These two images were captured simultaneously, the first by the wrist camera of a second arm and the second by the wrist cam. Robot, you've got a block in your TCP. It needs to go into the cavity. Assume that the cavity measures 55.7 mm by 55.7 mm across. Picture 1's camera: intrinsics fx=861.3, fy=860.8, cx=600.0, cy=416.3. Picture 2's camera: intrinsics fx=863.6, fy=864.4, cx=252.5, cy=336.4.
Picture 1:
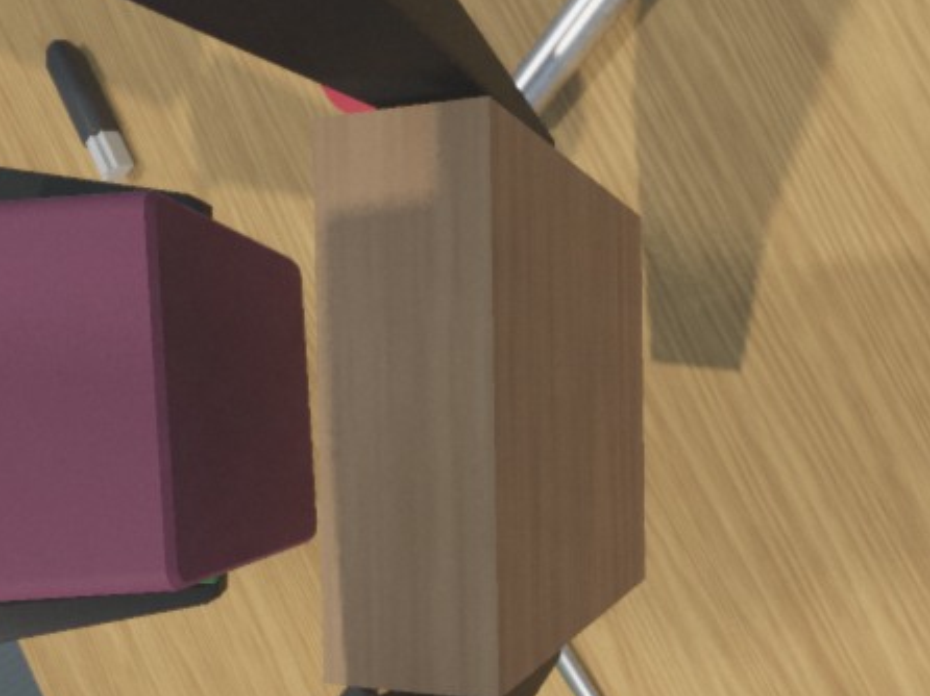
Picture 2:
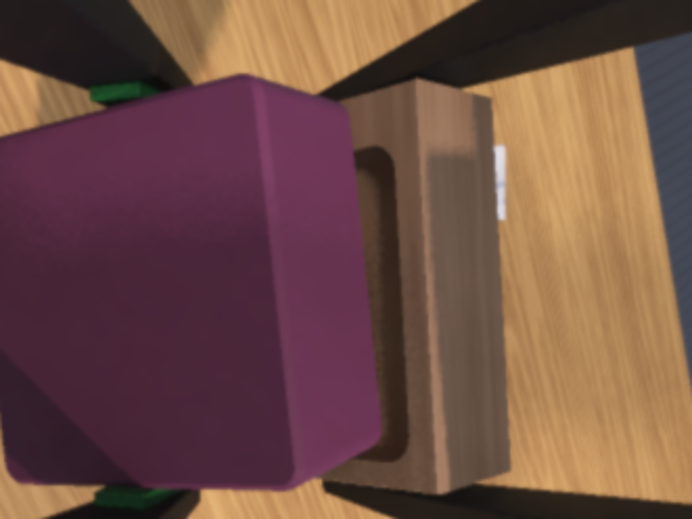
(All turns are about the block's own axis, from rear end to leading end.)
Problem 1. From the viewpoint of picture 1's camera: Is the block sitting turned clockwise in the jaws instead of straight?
yes
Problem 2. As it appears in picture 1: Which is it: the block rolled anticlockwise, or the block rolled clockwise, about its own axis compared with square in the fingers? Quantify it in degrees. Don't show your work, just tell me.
5° clockwise
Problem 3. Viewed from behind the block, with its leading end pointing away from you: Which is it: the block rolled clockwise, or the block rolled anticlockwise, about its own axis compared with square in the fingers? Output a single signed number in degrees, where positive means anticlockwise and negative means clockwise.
5
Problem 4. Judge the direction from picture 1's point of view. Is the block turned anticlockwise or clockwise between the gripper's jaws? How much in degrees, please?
5° clockwise
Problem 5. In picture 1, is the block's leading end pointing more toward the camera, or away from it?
toward
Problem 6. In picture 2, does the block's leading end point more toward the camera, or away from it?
away
